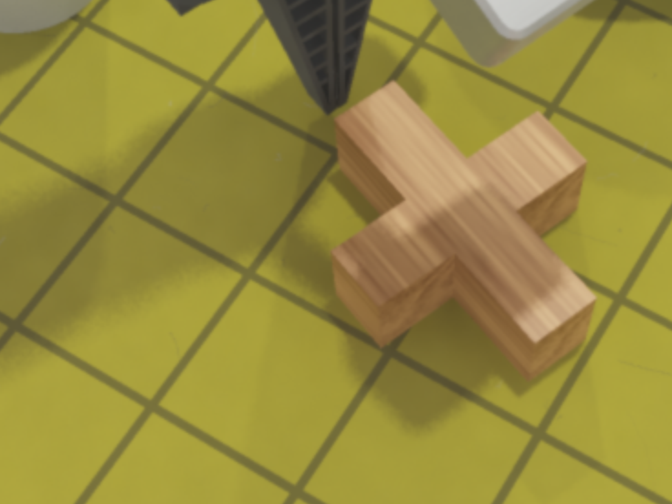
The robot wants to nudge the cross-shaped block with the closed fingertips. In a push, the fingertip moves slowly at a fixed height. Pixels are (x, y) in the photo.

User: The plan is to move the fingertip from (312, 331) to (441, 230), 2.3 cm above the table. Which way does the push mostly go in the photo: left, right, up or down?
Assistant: right

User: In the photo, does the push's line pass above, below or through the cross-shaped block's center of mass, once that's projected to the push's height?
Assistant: Through it

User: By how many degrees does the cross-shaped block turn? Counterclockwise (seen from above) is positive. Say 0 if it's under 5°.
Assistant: 0
